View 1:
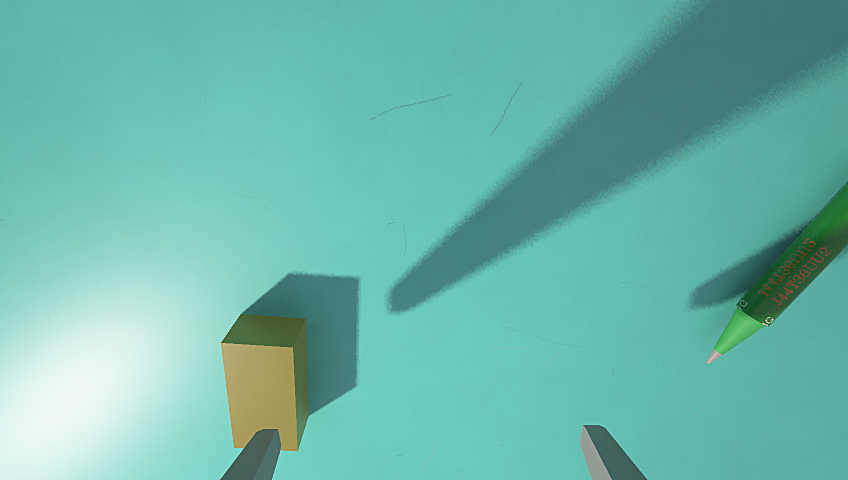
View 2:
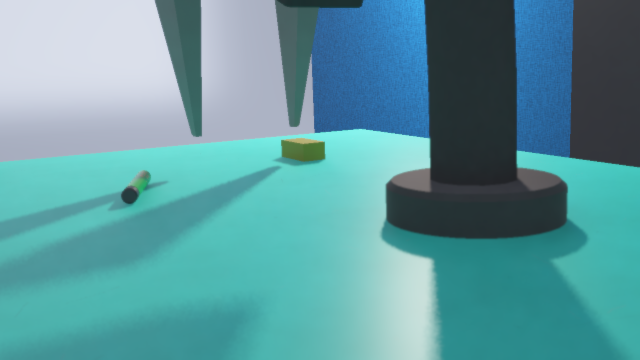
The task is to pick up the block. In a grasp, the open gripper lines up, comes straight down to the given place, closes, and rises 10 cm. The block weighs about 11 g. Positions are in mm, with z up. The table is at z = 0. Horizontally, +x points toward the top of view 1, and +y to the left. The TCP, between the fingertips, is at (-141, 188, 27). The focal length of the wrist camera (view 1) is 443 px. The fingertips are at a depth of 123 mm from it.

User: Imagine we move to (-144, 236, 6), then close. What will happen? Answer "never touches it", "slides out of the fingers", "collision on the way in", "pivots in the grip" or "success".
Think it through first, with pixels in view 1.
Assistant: Open fingertips: (153, 390) and (412, 387)
Their height above the table: 6 mm
Way in: clear.
The fingers overlap it by 9 mm from their tips.
Width at the pads: 20 mm
Once gripped, the pads press on it head-on.
Weight: about 11 g
Center of mass: (269, 383), 4 mm horizontally from the middle of where it's gripped
The pads can hold that.
Answer: success

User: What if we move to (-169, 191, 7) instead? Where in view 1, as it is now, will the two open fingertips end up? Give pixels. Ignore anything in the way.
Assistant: (299, 447) and (542, 444)

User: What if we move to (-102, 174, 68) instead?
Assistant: (259, 464) and (790, 458)
